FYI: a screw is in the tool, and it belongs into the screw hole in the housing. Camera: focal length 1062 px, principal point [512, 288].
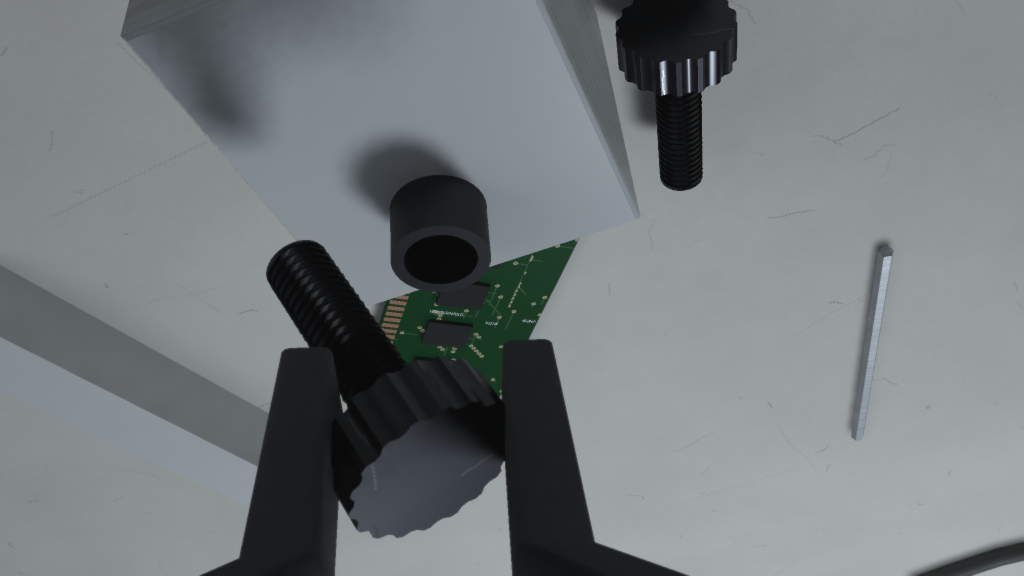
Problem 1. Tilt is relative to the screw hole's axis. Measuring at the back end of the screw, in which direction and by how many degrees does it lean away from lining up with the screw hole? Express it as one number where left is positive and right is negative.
-27°
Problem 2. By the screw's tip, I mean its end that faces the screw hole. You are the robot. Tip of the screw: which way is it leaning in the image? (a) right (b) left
b
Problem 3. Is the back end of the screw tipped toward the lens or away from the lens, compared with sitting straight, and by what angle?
Toward the lens, 7°
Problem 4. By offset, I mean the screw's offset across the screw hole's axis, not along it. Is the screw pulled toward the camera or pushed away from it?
pulled
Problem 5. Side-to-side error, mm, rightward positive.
-18 mm
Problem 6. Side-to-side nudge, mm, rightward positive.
18 mm
